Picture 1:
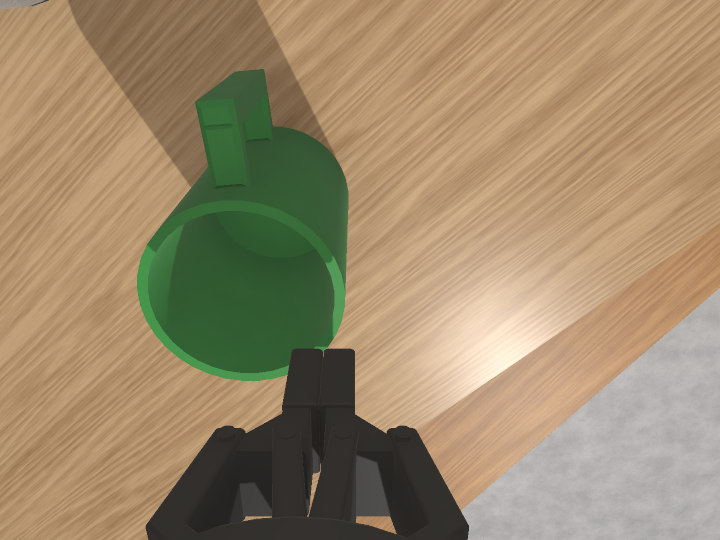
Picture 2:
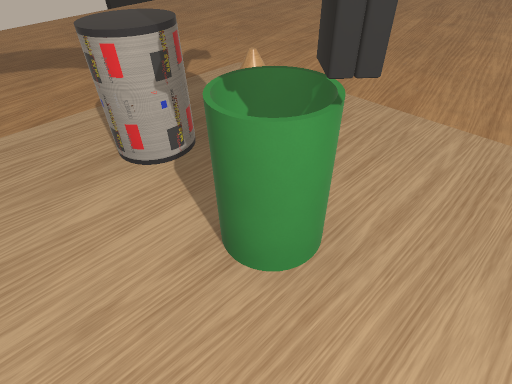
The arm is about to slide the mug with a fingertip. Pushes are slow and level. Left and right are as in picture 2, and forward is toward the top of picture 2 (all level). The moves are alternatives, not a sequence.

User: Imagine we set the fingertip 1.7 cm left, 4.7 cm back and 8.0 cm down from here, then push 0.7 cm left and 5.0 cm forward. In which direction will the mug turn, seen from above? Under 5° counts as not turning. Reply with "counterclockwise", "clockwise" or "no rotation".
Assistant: no rotation

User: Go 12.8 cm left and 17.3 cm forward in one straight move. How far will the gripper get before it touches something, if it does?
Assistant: All the way

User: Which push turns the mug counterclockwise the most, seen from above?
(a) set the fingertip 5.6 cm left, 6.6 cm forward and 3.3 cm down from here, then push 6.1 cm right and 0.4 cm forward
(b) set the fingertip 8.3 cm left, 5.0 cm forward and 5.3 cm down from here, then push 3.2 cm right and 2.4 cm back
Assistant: (b)

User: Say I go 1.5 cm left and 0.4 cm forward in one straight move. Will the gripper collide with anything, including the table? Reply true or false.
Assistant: false
